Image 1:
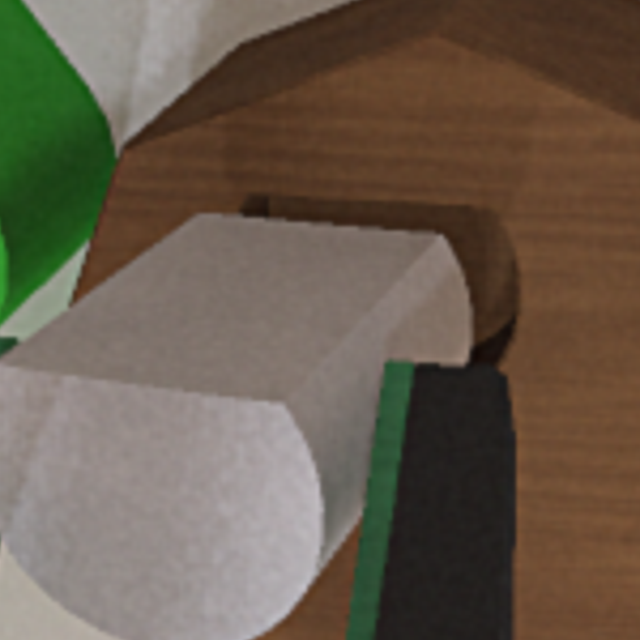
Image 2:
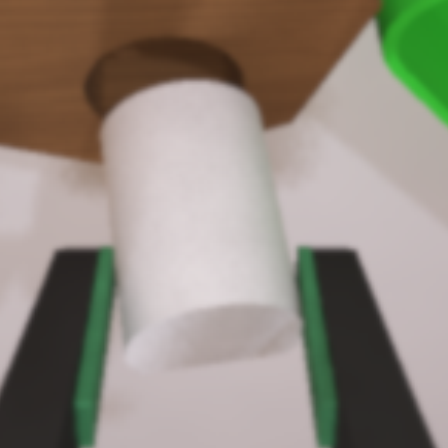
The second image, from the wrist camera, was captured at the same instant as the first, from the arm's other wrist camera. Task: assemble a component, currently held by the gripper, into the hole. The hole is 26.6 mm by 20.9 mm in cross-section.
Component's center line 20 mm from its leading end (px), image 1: (234, 393)
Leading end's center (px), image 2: (180, 129)
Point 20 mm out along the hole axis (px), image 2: (170, 191)
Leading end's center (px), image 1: (322, 307)

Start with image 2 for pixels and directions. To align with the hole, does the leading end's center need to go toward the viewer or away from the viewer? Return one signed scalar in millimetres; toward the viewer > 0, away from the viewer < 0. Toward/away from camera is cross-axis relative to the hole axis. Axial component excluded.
1

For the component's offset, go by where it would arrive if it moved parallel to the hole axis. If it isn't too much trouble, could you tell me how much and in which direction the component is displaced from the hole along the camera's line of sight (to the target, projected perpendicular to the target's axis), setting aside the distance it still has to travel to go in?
1 mm away from the camera
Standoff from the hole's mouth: 8 mm

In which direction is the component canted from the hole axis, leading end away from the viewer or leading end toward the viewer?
Toward

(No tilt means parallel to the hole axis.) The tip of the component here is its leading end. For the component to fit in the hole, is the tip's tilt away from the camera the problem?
No
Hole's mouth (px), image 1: (369, 282)

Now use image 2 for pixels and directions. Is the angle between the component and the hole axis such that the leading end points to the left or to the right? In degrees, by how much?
5° left
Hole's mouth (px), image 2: (164, 90)
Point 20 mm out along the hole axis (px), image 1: (311, 374)
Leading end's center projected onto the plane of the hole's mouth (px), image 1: (344, 274)
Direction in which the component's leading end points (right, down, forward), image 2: [-0.15, -0.81, 0.56]
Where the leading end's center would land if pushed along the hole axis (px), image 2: (178, 92)
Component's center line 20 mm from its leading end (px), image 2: (198, 237)
